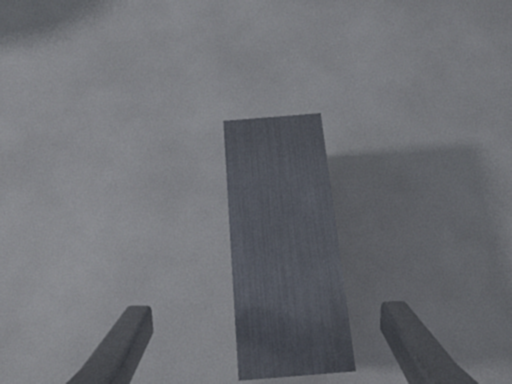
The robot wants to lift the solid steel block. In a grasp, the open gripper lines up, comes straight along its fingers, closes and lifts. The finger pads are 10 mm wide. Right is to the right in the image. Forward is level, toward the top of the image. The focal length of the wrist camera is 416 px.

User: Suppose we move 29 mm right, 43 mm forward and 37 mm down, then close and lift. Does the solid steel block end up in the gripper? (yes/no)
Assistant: no
